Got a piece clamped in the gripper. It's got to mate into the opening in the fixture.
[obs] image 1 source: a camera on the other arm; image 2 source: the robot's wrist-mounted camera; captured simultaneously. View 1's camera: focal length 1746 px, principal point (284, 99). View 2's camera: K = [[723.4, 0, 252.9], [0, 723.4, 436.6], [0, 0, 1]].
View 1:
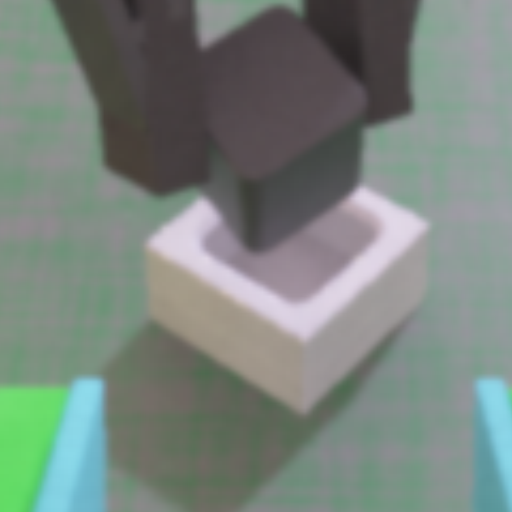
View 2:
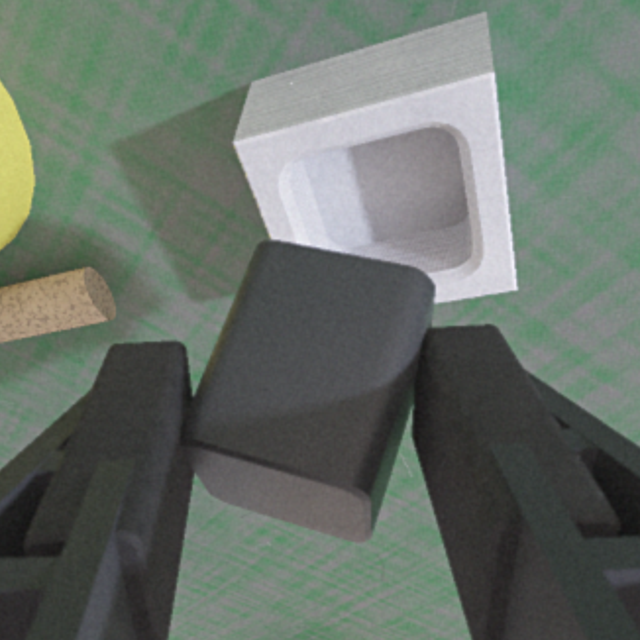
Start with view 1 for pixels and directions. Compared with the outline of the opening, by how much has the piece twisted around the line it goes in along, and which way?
Clockwise, 15.0°.

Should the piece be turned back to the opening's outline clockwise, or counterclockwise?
counterclockwise

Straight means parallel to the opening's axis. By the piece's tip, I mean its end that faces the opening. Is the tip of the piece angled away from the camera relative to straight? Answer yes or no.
yes

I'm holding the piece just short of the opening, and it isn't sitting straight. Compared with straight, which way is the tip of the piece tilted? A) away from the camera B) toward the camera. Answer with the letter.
A

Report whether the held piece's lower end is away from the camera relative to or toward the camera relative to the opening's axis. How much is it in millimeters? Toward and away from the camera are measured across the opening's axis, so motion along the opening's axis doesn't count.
3.0 mm toward

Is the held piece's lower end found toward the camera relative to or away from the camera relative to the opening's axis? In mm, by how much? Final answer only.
3.0 mm toward

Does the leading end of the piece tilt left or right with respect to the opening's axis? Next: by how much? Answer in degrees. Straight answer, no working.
1.1° right

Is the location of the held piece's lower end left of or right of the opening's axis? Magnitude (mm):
2.9 mm left
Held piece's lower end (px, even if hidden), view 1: (271, 171)
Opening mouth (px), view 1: (288, 233)
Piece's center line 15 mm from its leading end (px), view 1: (268, 128)
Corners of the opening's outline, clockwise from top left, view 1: (189, 240), (279, 166), (386, 226), (299, 305)
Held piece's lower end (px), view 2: (346, 302)
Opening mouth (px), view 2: (383, 222)
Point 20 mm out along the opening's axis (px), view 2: (377, 314)
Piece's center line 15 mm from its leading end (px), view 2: (311, 401)
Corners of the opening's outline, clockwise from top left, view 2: (281, 169), (455, 125), (477, 270), (326, 297)
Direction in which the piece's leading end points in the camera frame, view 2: [0.34, -0.89, 0.31]
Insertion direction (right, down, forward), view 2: [0.14, -0.77, 0.62]
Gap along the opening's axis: 16.9 mm
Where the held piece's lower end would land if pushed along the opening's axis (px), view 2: (354, 226)
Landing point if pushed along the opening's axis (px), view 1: (271, 246)

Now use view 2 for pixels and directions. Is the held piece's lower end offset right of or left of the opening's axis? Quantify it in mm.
4.1 mm left

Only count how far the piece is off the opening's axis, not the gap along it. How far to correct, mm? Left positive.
-4.1 mm

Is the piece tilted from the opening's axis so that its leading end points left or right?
Right

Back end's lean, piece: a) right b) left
b
